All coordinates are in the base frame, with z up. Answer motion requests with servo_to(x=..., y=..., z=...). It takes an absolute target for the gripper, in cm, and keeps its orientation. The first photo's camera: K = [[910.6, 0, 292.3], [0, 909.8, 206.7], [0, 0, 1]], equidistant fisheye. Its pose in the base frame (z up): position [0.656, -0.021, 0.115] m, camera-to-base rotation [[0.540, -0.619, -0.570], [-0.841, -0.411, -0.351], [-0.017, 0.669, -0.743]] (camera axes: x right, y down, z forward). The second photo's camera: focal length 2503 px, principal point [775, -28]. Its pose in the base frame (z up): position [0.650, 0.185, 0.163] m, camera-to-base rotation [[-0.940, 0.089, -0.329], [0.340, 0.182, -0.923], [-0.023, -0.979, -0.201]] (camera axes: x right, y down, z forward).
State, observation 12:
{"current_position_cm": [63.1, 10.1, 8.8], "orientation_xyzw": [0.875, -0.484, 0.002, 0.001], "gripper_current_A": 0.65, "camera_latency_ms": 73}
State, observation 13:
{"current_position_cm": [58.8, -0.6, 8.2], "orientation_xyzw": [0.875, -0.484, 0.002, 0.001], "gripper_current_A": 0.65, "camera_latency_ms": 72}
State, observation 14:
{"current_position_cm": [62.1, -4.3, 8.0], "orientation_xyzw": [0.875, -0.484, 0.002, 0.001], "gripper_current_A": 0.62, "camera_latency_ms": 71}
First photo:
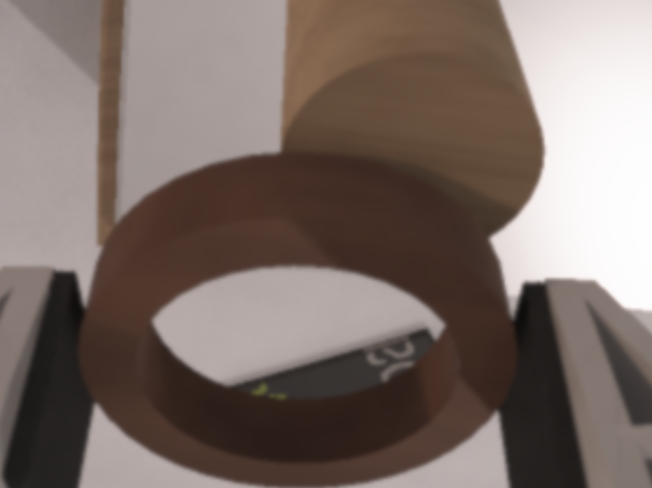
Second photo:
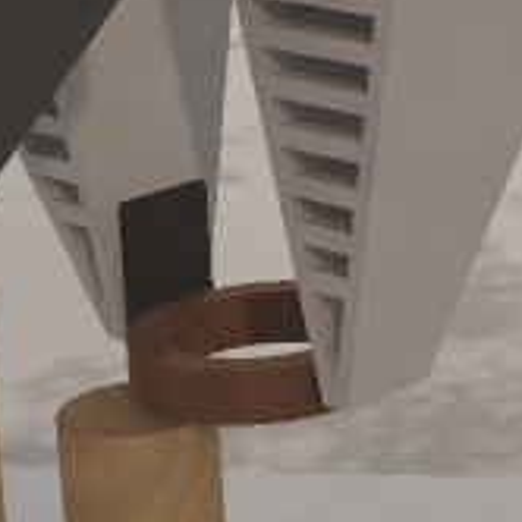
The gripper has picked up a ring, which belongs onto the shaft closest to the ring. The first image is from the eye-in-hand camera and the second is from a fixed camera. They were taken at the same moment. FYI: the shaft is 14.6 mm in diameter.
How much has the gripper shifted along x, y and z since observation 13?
[3.3, -3.7, -0.2]

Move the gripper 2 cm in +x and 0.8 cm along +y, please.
servo_to(x=64.1, y=-3.5, z=8.0)
